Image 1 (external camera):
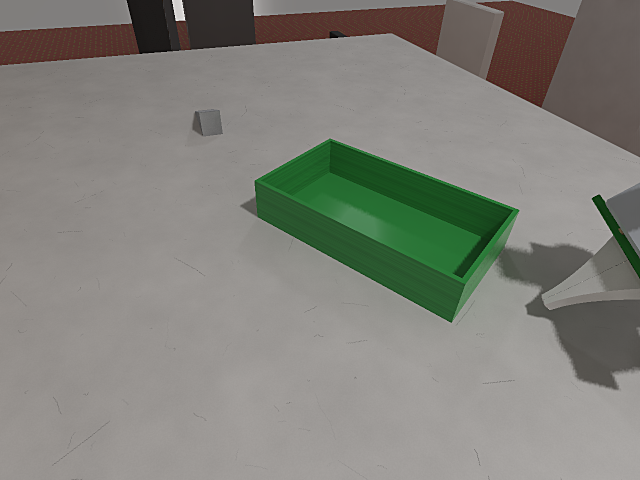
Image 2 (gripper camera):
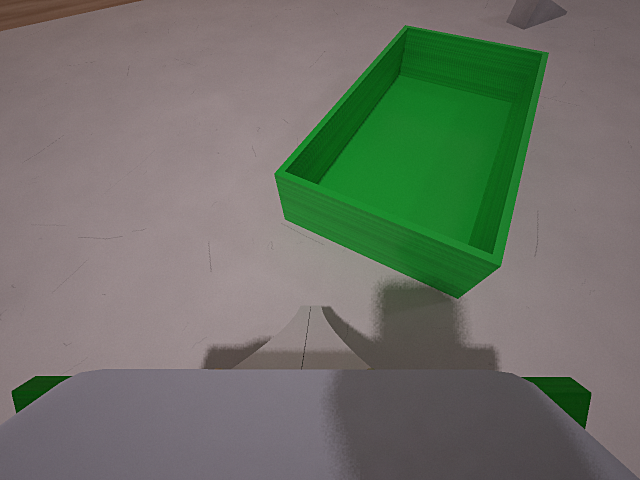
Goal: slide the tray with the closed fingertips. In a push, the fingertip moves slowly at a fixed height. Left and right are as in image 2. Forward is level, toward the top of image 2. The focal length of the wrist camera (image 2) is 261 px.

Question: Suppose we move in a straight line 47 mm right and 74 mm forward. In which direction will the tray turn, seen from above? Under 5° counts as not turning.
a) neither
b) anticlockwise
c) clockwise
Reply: a
